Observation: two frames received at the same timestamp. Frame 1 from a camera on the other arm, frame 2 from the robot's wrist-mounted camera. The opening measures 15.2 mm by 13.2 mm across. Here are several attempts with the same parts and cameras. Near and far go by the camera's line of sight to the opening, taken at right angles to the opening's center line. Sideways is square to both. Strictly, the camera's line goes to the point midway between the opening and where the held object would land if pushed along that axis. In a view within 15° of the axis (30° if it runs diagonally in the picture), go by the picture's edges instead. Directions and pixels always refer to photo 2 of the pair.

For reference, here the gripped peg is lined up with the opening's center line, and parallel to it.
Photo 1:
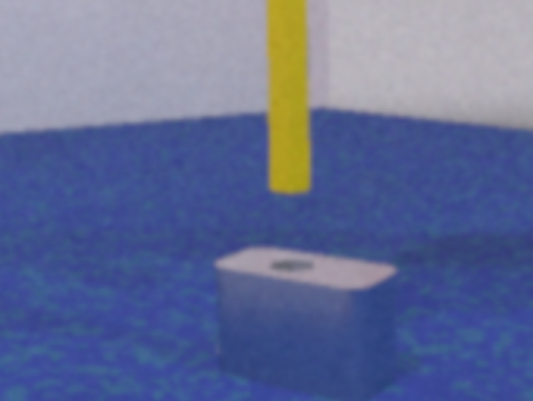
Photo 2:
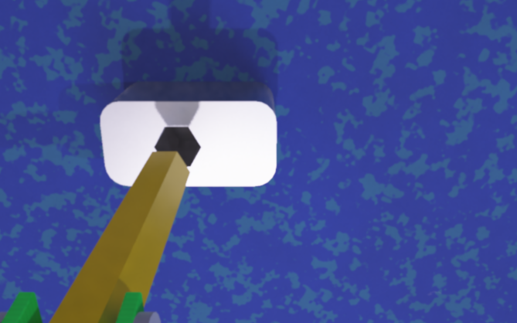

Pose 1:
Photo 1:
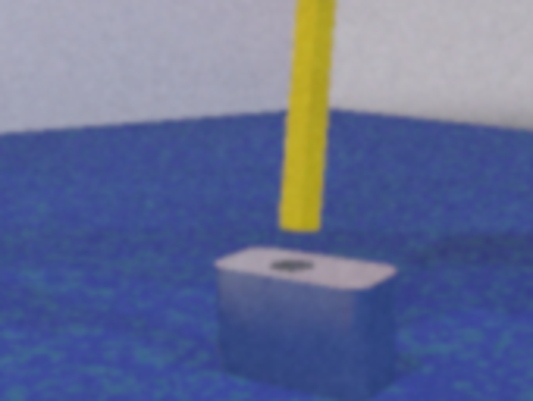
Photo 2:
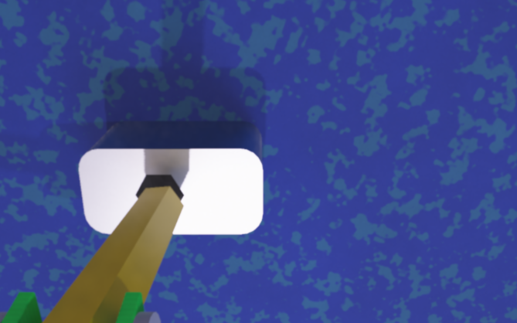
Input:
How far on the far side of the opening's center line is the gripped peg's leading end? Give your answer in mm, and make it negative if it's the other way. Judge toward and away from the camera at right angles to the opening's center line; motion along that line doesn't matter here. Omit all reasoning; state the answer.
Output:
-2

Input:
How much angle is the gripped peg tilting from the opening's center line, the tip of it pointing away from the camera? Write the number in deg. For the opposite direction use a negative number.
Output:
7.4

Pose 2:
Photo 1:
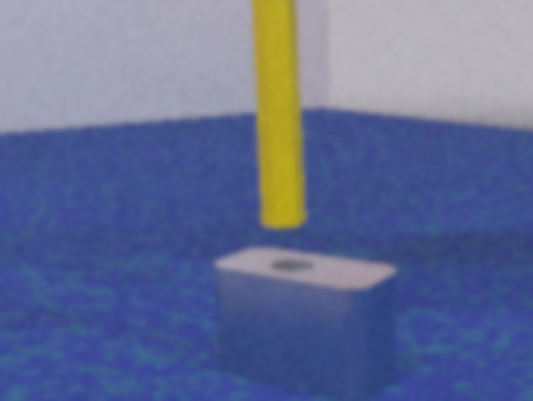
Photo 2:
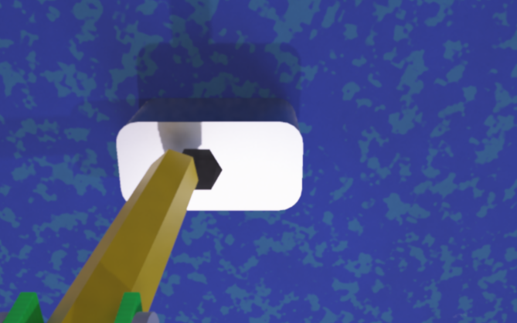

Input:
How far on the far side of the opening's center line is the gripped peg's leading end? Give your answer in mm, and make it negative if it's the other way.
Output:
-1

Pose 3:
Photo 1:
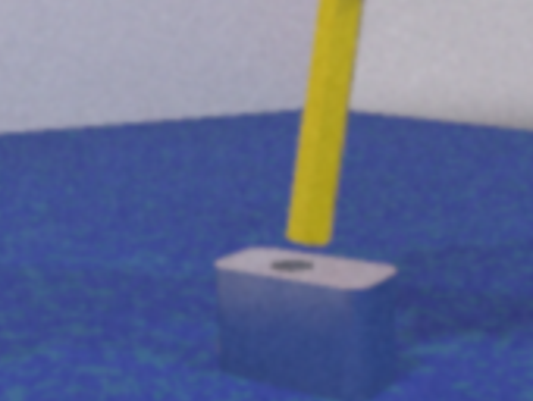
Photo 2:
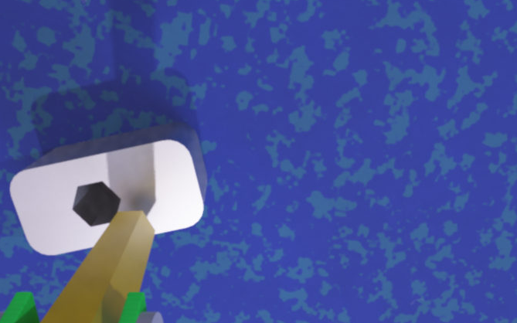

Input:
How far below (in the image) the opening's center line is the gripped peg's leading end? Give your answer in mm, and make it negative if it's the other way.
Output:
5

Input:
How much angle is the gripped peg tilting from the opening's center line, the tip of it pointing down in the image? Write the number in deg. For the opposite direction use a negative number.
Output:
7.8

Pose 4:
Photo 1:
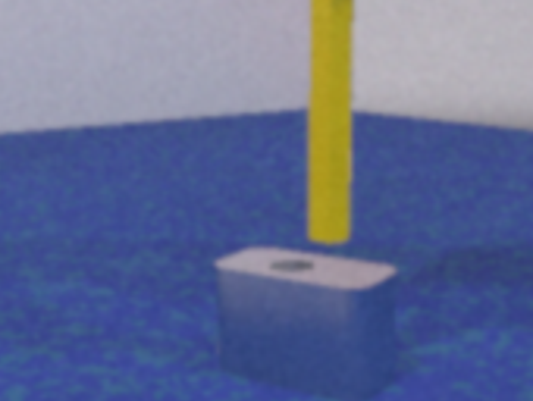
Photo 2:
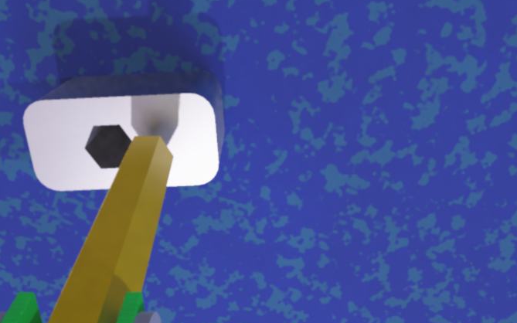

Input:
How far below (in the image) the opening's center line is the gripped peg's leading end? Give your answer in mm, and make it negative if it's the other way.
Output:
-1

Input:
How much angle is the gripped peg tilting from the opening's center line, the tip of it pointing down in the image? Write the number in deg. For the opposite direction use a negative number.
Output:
-2.1

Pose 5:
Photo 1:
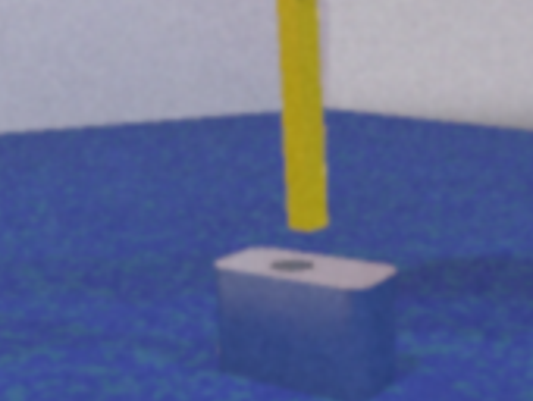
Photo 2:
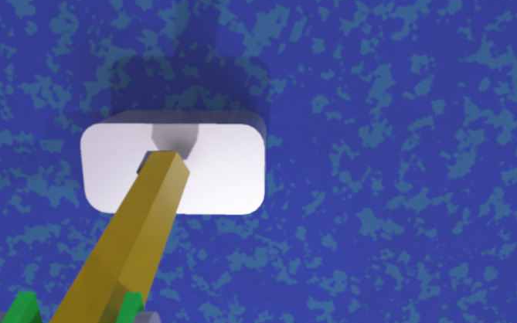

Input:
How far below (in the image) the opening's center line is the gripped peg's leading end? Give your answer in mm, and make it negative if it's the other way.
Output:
-3

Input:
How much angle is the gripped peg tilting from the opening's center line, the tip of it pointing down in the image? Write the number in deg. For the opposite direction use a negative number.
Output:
-6.0
